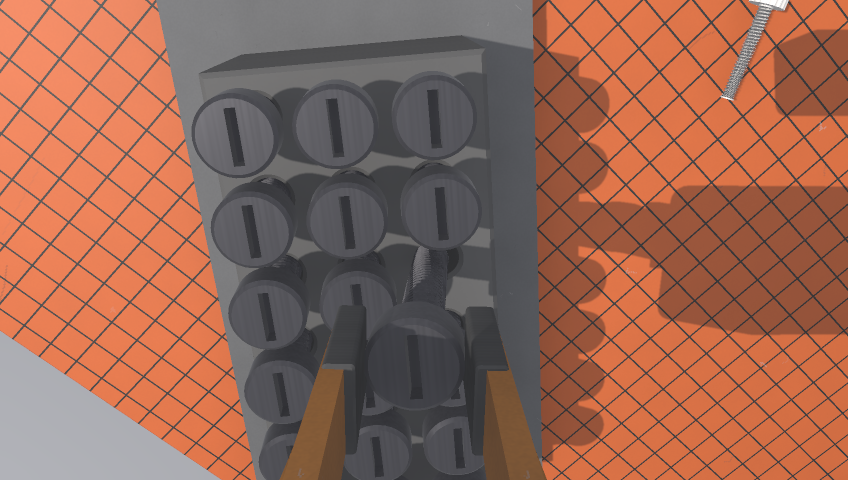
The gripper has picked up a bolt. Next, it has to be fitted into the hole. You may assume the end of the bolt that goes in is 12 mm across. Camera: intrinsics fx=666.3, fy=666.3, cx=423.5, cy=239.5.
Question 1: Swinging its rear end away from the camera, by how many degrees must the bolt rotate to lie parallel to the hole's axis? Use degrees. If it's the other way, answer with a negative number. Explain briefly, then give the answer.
Leading end at (431, 257)
50 mm back along its center line: (421, 315)
If it were straight, that would be at (443, 328)
The difference has a component of 15.8 px nearer to the camera
At about 3.37 px/mm, that's 15.8 / 3.37 = 4.7 mm
Its rear end leans asin(4.7 / 50) = 5° that way, so its leading end points further from the camera
Final answer: 5

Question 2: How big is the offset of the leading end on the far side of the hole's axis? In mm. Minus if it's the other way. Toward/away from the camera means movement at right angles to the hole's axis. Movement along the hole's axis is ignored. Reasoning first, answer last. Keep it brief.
Leading end at (431, 257), hole at (439, 259)
Gap along the axis ≈ 0.8 mm
Pushed straight in, it lands at (431, 257)
Its miss has a component of 3.9 px nearer to the camera
Scale that way ≈ 2.74 px/mm
Offset = 3.9 / 2.74 = 1.4 mm
Final answer: -1.4

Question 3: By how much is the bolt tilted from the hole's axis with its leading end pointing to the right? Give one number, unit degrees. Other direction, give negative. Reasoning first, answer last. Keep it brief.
Leading end at (431, 257)
50 mm back along its center line: (421, 315)
If it were straight, that would be at (443, 328)
The difference has a component of 19.0 px to the left
At about 3.78 px/mm, that's 19.0 / 3.78 = 5.0 mm
Its rear end leans asin(5.0 / 50) = 6° that way, so its leading end points to the right
Final answer: 6

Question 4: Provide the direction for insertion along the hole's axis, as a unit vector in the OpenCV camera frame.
[-0.06, -0.35, 0.94]

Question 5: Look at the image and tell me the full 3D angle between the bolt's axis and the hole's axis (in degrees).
8 deg
